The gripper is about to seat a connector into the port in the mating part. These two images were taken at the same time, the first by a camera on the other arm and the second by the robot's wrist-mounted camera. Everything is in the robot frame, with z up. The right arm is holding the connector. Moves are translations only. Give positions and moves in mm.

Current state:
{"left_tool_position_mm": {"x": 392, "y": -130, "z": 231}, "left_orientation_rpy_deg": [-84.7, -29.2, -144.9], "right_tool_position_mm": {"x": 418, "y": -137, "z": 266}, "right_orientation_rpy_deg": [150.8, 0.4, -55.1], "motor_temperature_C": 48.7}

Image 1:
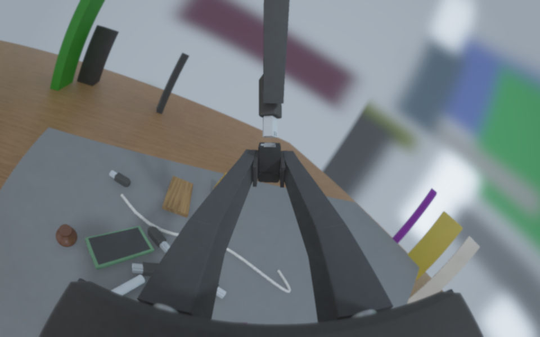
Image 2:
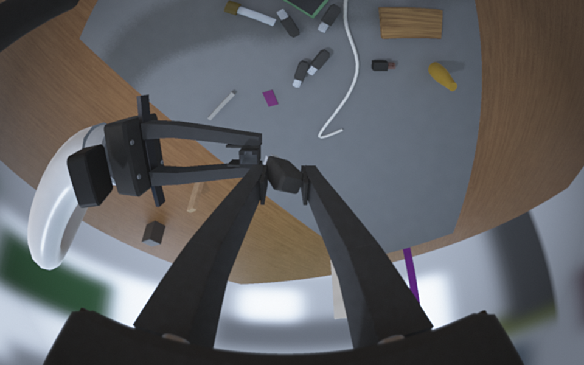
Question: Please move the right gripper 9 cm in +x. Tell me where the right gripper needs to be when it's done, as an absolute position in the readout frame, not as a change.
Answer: {"x": 508, "y": -137, "z": 266}
